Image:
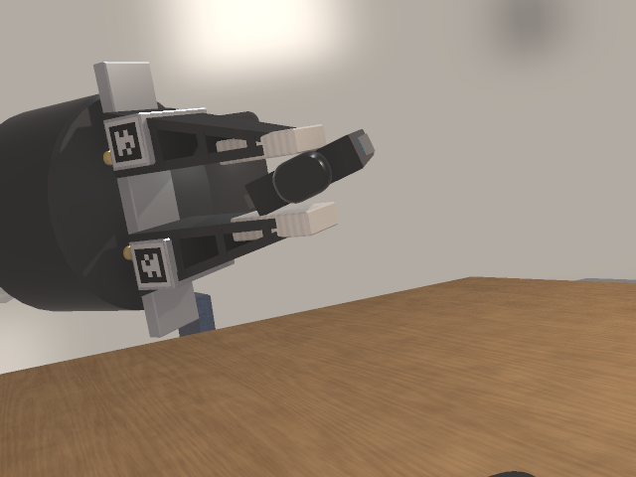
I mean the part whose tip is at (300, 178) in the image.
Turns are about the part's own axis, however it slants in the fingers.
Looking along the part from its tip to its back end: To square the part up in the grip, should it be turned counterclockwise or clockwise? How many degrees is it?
Clockwise, 17°

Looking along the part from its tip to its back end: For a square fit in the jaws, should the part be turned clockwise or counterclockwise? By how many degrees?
Clockwise, 17°

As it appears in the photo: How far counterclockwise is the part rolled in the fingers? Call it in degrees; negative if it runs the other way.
17
